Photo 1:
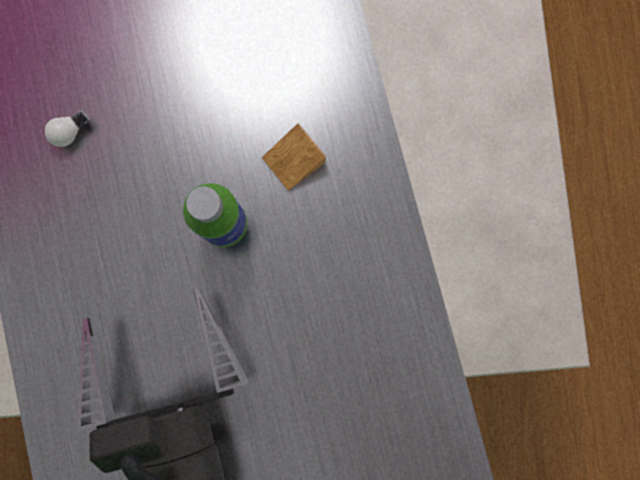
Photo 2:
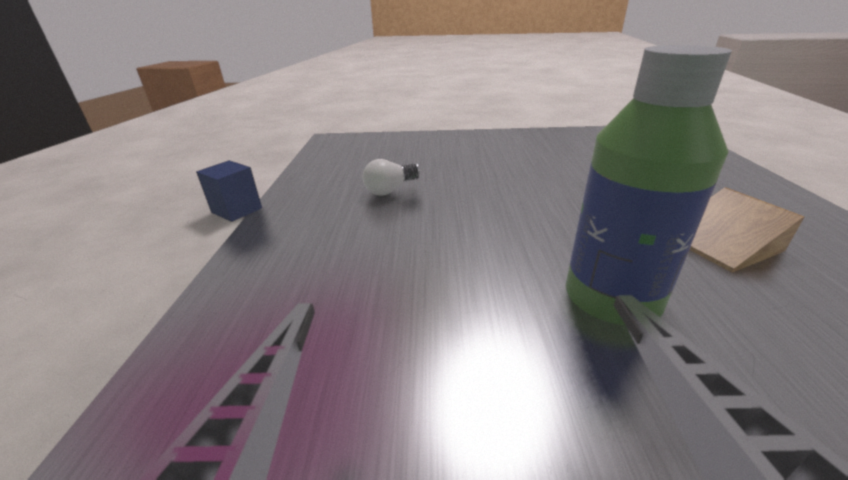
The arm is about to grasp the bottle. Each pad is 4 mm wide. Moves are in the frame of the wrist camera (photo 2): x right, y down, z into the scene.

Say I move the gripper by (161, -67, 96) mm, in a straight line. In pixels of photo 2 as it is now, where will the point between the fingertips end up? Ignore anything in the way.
(723, 161)

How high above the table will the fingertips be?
50 mm

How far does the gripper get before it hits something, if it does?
About 139 mm

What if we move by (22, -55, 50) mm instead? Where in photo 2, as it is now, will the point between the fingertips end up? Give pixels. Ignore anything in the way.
(499, 167)

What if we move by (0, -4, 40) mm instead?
(454, 280)

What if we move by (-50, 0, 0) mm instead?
(314, 304)

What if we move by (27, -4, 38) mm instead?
(515, 281)

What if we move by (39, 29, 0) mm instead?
(579, 391)

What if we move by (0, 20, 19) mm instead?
(458, 348)

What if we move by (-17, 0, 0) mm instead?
(413, 304)
